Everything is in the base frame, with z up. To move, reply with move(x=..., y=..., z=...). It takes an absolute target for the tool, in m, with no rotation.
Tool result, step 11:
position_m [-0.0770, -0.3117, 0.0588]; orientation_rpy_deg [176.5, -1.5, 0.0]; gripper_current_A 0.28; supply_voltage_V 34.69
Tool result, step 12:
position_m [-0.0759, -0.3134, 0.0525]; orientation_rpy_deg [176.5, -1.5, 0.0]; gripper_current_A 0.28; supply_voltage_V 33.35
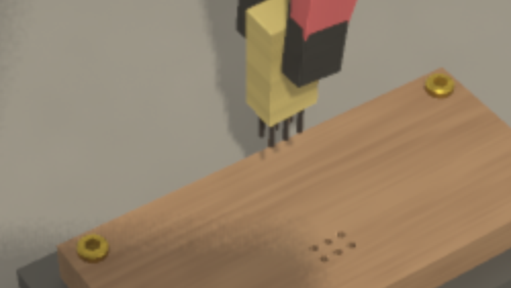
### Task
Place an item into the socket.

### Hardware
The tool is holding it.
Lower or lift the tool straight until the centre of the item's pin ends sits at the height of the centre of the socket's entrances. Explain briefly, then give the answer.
Now at [-0.0759, -0.3134, 0.0525]
Move by [0.0000, 0.0000, -0.0156]
x: -0.0759 + 0.0000 = -0.0759
y: -0.3134 + 0.0000 = -0.3134
z: 0.0525 - 0.0156 = 0.0369
Final answer: move(x=-0.0759, y=-0.3134, z=0.0369)
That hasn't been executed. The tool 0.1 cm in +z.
move(x=-0.0759, y=-0.3134, z=0.0535)
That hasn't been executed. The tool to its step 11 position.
move(x=-0.0770, y=-0.3117, z=0.0588)
